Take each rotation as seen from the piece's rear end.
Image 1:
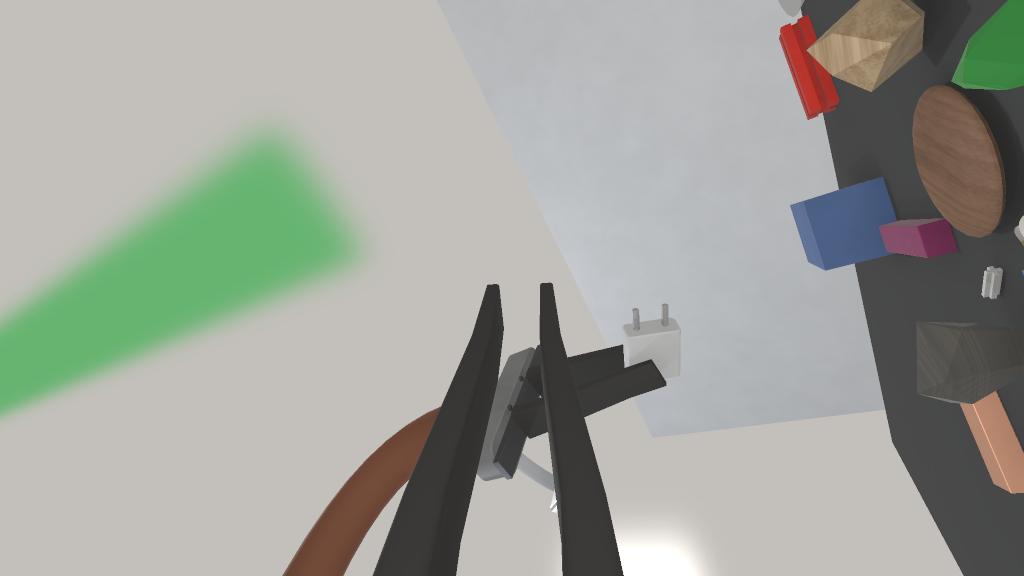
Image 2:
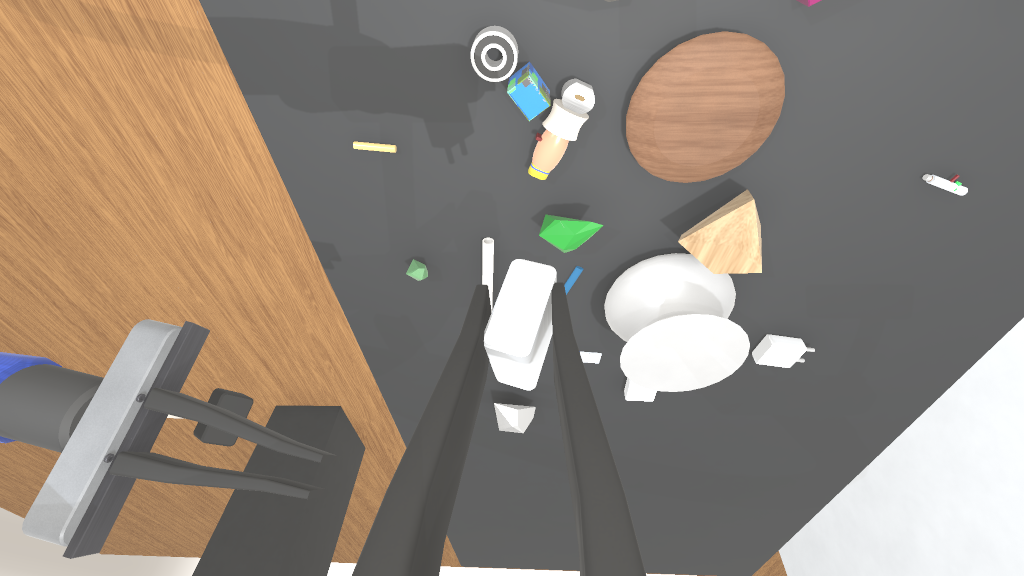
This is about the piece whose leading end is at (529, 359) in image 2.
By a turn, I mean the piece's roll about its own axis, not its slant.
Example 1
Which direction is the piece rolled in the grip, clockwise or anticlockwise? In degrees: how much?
17 deg clockwise

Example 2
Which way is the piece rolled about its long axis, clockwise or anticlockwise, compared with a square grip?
Clockwise

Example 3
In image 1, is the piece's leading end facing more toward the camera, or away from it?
Toward

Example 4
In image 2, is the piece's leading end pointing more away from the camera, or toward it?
Away
